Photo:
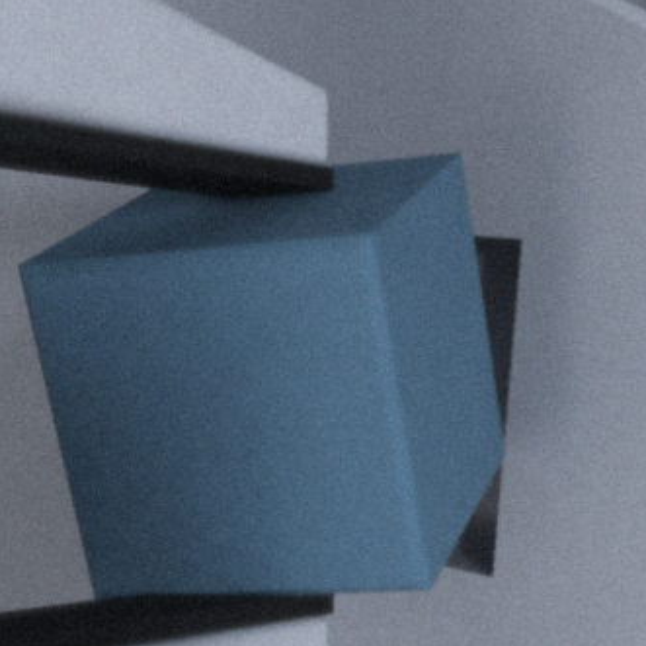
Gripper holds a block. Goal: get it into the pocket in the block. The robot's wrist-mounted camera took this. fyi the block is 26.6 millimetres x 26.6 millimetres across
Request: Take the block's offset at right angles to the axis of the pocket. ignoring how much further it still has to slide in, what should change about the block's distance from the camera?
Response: make it farther

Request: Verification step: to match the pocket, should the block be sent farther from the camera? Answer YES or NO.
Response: YES

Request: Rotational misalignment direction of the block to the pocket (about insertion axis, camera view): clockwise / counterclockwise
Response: counterclockwise

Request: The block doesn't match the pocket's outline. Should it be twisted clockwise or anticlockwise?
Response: clockwise

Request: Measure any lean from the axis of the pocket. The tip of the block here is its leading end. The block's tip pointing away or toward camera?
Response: away

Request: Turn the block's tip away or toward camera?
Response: toward

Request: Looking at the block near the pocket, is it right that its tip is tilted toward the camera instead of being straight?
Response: No

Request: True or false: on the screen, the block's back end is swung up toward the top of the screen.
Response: False

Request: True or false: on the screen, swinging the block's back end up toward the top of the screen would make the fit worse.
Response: False

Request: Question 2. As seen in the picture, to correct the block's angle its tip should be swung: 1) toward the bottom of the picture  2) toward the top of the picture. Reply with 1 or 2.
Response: 1

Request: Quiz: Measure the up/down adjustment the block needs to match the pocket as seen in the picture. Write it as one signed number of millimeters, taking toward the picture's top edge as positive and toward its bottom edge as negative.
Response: -6.6 mm

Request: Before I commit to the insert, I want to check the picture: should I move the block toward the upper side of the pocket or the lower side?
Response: Move it toward the lower side in the picture.
